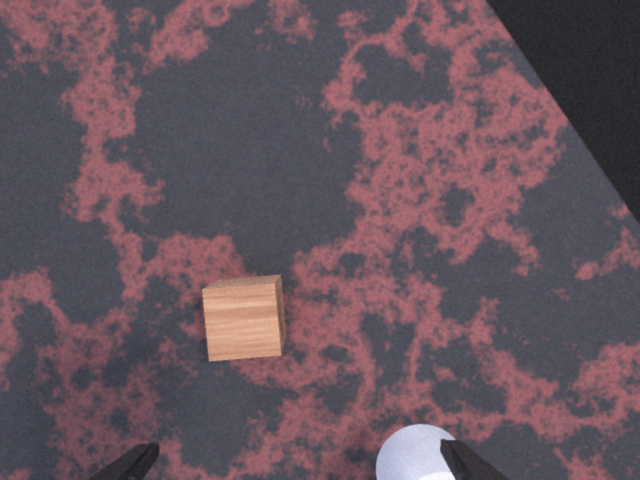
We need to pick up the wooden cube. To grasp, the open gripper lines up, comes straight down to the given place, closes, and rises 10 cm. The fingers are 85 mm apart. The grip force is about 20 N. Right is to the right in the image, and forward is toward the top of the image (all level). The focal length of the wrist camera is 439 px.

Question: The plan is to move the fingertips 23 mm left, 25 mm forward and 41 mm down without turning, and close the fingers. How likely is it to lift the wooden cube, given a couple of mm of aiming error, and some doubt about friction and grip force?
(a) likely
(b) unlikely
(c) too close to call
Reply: c

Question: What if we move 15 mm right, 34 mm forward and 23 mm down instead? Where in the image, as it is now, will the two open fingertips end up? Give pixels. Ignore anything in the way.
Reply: [224, 319] and [465, 317]
